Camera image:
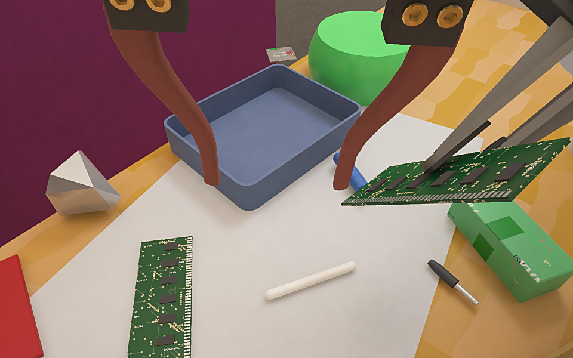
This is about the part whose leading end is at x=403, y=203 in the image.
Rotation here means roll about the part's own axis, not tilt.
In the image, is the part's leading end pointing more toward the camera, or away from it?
Toward
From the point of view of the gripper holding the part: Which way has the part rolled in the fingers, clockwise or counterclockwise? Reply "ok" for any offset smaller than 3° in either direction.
Counterclockwise
